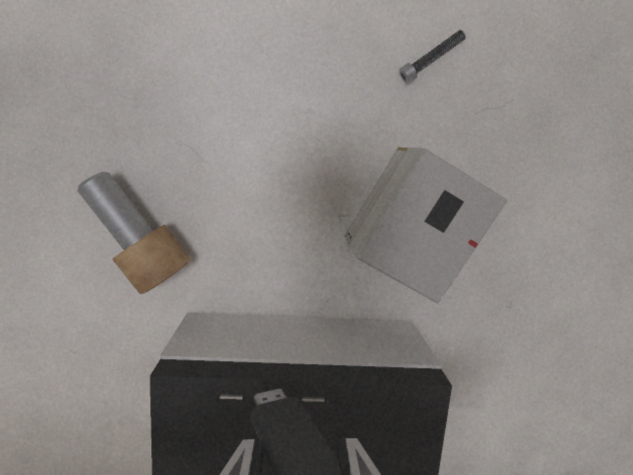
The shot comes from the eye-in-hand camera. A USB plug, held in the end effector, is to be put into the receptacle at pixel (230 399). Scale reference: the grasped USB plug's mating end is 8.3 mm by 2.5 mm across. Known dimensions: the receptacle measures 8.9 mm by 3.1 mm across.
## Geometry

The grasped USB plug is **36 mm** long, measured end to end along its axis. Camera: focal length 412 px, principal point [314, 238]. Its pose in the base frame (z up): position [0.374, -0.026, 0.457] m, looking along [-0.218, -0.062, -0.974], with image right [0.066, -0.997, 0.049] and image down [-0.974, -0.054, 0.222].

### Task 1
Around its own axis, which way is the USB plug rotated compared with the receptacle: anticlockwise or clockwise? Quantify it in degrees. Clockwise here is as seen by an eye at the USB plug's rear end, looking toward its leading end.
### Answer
3.4° anticlockwise

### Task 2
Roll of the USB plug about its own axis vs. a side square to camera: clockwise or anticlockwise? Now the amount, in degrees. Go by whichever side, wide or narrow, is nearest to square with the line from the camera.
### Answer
22.3° clockwise

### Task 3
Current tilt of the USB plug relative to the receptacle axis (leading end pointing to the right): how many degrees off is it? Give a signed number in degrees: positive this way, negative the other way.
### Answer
-19.8

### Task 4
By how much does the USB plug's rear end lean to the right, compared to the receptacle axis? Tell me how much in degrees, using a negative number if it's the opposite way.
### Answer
19.8

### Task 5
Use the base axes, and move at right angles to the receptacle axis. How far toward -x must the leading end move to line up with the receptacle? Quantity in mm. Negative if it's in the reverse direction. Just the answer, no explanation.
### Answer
7

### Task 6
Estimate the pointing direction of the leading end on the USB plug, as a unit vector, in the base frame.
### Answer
[-0.01, 0.34, -0.94]

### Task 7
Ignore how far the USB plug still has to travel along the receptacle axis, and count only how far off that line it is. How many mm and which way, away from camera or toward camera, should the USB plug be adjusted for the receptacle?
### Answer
9 mm away from the camera.

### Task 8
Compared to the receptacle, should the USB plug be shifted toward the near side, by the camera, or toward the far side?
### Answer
Toward the far side, 9 mm.

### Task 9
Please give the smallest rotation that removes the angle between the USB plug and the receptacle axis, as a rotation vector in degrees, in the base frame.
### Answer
[-20, -1, 0]
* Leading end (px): [268, 394]
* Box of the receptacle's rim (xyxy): [215, 394, 245, 404]
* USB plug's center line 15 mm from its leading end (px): [285, 429]
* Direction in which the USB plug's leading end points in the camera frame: [-0.39, -0.21, 0.90]
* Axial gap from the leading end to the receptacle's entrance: 8 mm
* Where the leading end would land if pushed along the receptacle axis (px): [269, 378]
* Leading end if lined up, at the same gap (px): [226, 417]
